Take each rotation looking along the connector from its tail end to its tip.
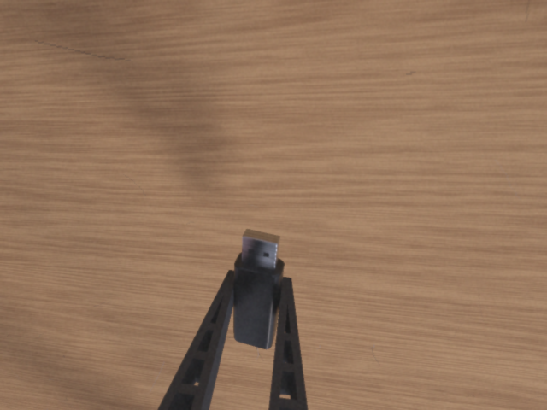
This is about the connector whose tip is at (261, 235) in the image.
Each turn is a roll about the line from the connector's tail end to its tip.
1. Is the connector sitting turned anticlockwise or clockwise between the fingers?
Anticlockwise

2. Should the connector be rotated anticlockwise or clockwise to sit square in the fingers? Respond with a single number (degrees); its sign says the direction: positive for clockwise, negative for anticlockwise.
9
